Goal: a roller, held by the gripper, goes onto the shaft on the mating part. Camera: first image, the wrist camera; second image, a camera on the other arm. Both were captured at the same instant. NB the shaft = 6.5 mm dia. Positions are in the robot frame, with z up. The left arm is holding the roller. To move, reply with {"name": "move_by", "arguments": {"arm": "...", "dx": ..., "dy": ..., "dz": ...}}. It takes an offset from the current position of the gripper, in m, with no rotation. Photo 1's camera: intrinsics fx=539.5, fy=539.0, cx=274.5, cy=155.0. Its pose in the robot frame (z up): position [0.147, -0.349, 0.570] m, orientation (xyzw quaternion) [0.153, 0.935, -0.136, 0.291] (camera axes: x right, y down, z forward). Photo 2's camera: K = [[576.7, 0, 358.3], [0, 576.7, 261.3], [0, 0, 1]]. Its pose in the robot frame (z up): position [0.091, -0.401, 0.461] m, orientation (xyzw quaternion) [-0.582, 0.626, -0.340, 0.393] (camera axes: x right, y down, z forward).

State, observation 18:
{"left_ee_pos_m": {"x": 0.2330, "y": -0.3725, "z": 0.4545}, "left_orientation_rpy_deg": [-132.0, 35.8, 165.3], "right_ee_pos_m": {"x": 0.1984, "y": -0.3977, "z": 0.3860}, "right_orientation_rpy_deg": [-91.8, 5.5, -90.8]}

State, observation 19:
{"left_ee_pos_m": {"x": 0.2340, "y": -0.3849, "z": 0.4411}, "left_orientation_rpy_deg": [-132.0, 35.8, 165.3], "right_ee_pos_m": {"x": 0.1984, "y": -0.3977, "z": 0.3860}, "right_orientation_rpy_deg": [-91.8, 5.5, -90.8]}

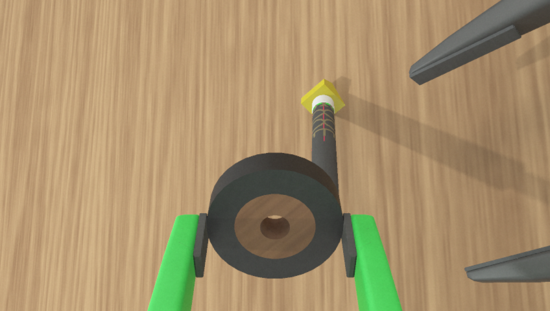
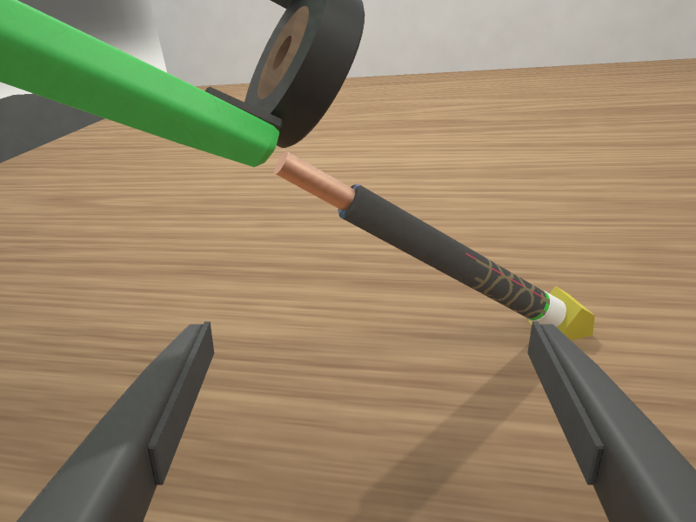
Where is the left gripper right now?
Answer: {"x": 0.2340, "y": -0.3849, "z": 0.4411}

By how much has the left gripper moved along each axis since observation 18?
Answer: {"x": 0.0010, "y": -0.0124, "z": -0.0134}

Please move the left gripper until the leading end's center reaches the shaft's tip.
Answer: {"name": "move_by", "arguments": {"arm": "left", "dx": -0.0030, "dy": 0.0119, "dz": -0.0198}}
